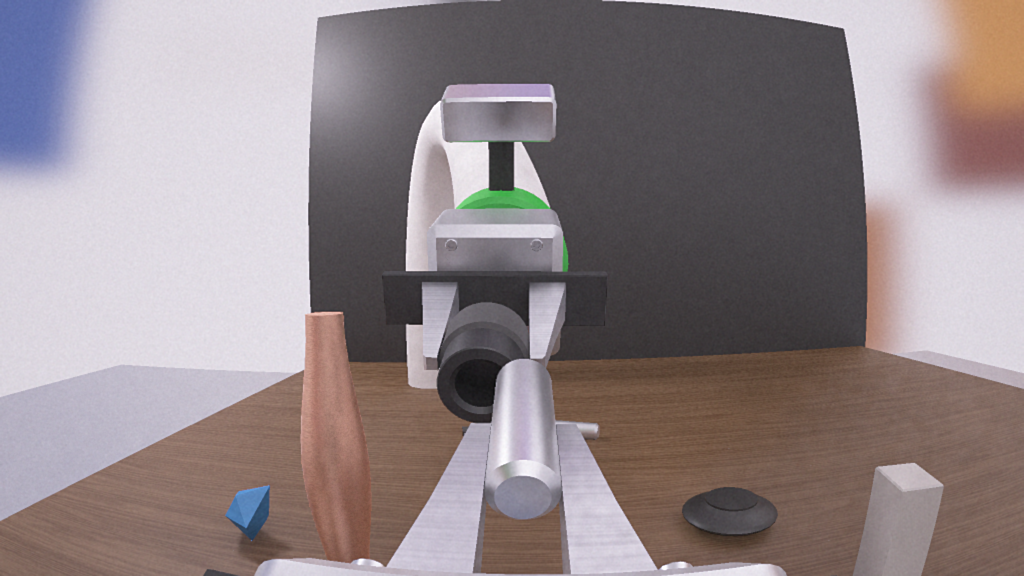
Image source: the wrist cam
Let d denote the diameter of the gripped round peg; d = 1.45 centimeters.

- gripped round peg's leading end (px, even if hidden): (523, 380)
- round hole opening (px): (480, 387)
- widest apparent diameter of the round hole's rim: 53 px
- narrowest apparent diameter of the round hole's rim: 46 px
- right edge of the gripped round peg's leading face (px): (543, 382)
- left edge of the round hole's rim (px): (454, 384)
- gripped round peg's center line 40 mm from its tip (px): (523, 468)
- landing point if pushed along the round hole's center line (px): (524, 368)

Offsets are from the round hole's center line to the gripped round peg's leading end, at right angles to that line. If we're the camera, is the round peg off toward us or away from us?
toward us

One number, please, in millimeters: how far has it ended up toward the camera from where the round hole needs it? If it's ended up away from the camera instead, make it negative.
+7.3 mm

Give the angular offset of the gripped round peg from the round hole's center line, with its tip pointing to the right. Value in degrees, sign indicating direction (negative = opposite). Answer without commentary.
0

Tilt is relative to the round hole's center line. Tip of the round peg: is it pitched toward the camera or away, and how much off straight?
Away, 3°

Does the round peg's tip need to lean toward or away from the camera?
It needs to lean toward the camera.
